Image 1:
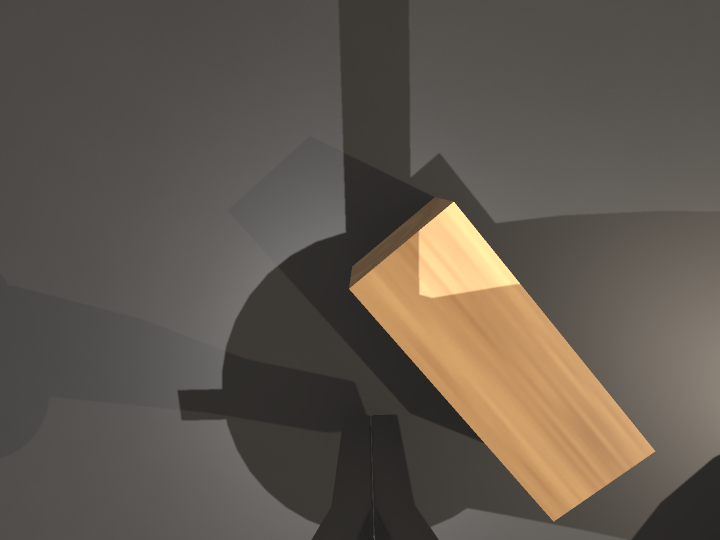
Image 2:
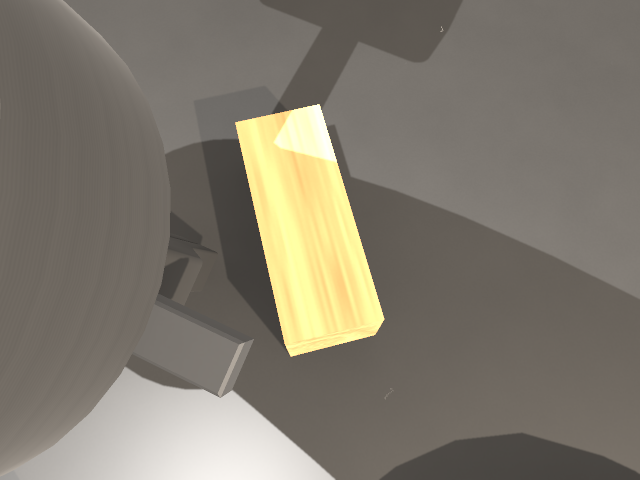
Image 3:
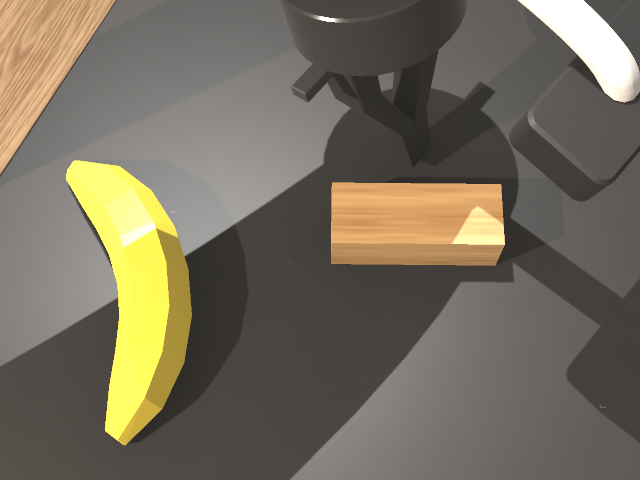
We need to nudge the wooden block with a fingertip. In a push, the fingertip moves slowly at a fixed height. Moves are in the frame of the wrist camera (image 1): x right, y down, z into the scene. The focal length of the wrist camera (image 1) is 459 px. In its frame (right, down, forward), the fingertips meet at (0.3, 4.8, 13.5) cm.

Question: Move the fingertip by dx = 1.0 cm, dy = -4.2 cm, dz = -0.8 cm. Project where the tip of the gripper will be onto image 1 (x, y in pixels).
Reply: (407, 292)

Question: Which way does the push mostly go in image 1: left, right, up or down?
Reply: up

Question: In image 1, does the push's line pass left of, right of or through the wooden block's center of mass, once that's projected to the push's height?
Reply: Left of it

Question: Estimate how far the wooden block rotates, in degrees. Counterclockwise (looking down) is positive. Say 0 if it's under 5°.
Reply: -22
